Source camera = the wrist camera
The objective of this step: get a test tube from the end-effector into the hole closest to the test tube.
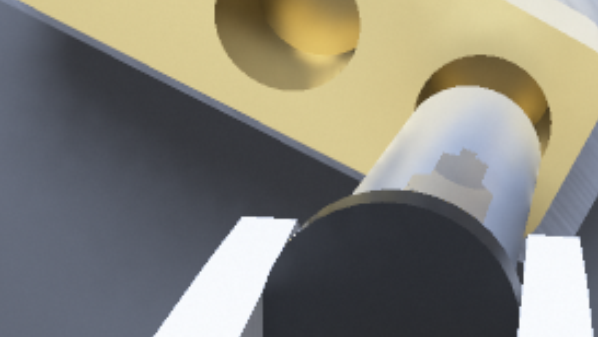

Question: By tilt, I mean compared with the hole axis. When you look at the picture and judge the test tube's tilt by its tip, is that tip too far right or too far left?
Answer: The tip is too far right.
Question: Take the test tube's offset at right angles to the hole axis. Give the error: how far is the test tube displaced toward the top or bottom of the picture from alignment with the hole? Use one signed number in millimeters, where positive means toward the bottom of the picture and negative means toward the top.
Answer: -1 mm
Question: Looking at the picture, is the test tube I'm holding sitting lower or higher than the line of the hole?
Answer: higher
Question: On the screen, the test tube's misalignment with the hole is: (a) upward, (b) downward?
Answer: (a) upward
